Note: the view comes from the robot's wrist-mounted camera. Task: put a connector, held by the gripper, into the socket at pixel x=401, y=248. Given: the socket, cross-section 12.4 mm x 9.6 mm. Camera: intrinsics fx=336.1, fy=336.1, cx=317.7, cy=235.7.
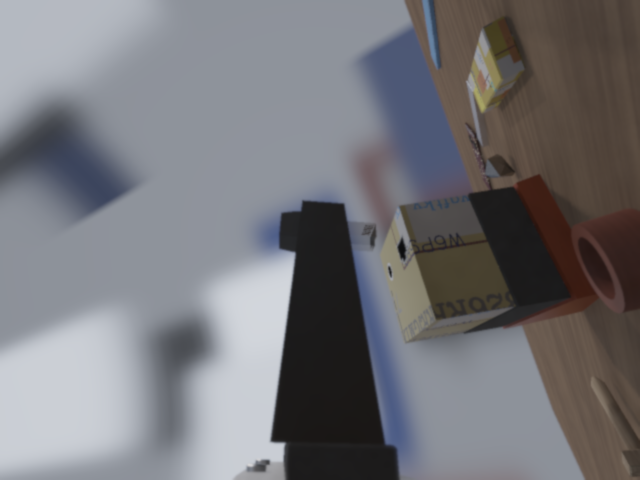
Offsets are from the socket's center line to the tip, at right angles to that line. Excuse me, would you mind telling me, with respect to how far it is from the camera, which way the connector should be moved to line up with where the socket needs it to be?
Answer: Farther from the camera
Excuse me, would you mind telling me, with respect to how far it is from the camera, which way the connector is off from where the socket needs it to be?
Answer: Too near the camera
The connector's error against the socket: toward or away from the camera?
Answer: Toward
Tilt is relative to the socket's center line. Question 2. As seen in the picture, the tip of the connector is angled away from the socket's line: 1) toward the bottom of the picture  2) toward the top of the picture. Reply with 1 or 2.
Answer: 1
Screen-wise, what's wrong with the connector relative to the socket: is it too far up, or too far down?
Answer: It's too far up on the screen.
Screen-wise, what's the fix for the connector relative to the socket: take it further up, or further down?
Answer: Take it further down on the screen.
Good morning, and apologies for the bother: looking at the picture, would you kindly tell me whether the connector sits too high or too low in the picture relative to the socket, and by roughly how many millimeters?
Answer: Too high, by 7.0 mm
